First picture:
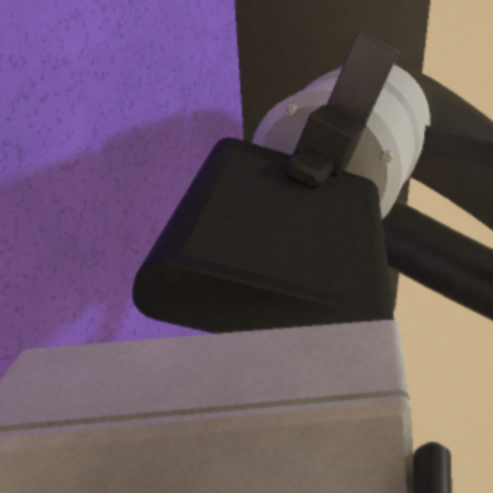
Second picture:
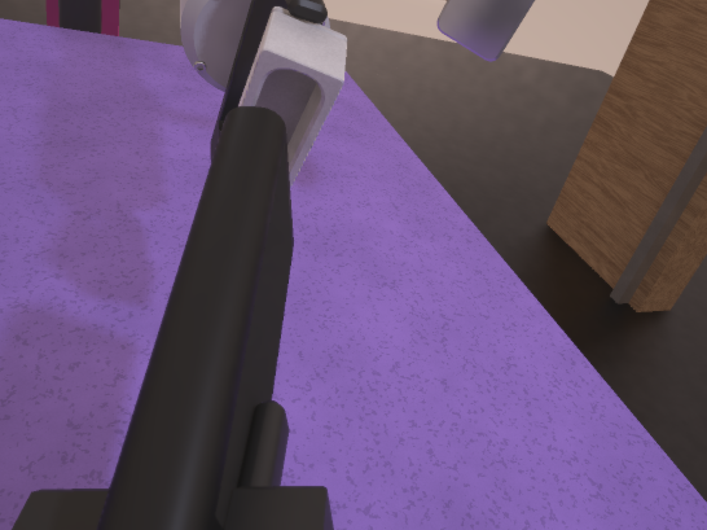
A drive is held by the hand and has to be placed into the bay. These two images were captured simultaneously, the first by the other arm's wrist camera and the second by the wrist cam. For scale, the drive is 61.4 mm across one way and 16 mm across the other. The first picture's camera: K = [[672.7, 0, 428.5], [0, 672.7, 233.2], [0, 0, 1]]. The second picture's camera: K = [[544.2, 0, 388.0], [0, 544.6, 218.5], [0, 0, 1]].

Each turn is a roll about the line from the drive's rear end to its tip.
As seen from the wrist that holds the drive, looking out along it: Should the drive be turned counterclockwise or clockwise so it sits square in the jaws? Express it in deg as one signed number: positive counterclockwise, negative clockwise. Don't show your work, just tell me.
+6

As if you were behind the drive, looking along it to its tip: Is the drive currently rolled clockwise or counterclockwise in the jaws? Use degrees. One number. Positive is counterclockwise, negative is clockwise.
-6

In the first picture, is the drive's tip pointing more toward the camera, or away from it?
toward

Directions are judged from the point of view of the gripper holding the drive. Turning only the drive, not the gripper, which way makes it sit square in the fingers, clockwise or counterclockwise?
counterclockwise

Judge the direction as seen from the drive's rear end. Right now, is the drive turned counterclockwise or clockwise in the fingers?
clockwise
